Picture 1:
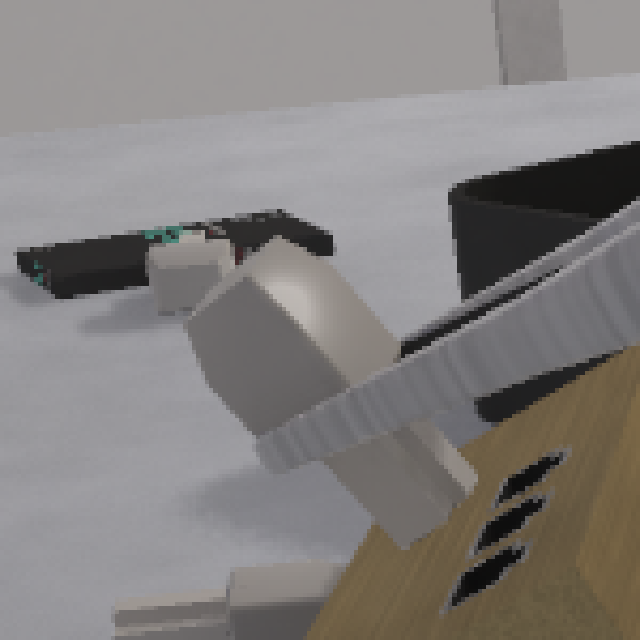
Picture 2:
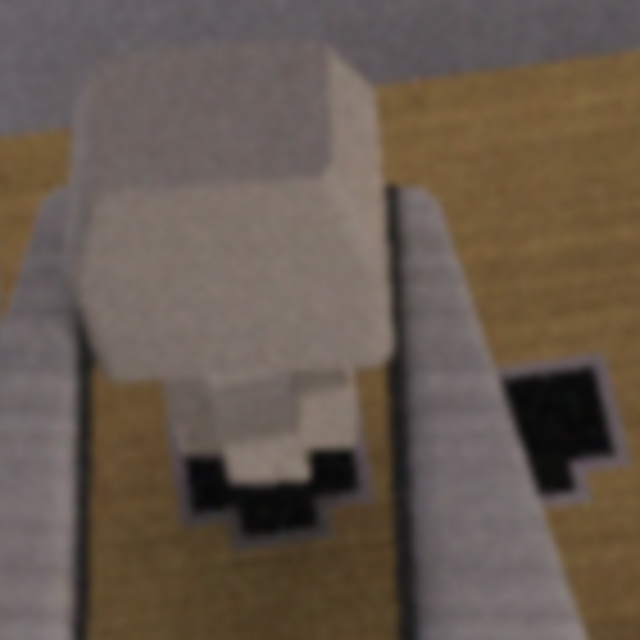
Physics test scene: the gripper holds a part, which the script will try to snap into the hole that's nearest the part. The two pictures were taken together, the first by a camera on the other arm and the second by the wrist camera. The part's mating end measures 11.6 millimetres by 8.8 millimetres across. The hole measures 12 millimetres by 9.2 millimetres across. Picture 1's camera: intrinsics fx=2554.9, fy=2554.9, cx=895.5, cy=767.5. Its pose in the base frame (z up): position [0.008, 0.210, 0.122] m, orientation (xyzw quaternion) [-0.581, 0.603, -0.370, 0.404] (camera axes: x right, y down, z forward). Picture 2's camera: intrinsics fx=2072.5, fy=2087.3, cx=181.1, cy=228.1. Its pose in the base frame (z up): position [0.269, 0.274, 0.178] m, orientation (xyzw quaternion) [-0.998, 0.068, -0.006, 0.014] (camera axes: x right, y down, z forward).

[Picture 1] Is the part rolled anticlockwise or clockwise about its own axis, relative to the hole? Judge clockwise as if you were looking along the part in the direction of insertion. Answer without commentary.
Clockwise
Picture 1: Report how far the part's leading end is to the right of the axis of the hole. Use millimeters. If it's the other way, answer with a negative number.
0
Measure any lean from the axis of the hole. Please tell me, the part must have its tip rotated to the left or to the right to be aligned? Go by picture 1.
To the left.
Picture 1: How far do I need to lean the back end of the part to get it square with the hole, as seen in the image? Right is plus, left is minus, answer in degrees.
7°
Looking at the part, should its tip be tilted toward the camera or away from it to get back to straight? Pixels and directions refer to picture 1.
toward
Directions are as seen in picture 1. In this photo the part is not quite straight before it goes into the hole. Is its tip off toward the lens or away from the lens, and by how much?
Away from the lens, 2°
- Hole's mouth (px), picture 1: (481,576)
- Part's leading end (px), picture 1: (438,513)
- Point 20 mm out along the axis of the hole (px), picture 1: (377,425)
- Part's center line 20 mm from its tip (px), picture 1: (314,372)
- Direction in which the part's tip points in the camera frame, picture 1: [0.59, 0.71, 0.38]
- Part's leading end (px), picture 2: (268,408)
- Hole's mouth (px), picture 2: (269,457)
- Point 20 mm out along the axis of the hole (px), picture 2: (264,333)
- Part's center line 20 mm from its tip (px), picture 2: (235,243)
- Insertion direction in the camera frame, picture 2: [0.05, 0.48, 0.88]
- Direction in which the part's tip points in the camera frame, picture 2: [0.13, 0.55, 0.82]
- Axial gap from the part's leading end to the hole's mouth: 8 mm
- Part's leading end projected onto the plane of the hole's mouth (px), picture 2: (270,457)
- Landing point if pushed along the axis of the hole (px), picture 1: (481,576)
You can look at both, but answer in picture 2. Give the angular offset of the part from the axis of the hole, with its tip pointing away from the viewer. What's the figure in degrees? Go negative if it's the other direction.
-6
